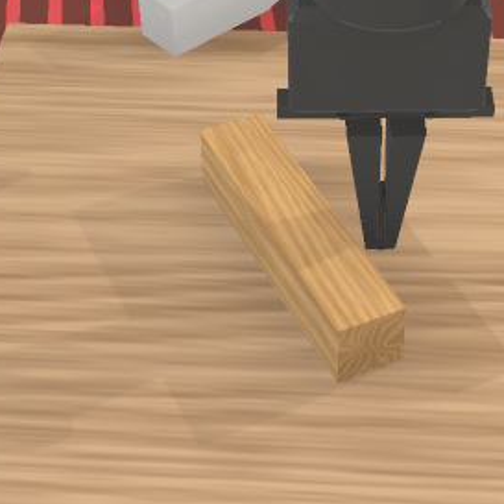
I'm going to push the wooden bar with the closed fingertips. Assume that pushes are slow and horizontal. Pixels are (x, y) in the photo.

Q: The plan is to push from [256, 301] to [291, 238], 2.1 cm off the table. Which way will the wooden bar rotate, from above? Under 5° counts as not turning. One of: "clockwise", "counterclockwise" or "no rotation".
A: counterclockwise
